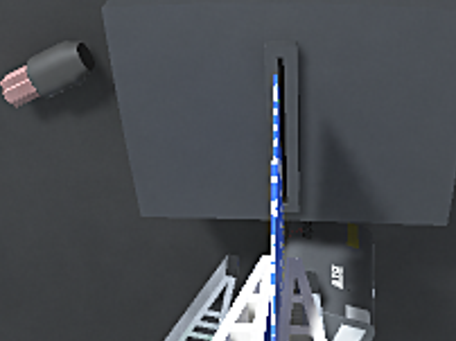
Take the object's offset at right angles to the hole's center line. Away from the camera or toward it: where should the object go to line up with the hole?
Away from it

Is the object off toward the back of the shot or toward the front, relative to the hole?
Toward the front

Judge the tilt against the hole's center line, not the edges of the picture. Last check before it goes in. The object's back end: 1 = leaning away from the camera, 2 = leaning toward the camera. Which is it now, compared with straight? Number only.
1

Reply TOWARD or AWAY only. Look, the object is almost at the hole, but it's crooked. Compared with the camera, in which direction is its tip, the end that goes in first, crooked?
TOWARD

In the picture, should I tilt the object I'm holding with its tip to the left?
No

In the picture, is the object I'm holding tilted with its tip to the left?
Yes

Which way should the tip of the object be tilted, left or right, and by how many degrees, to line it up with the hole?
Right, 5 degrees
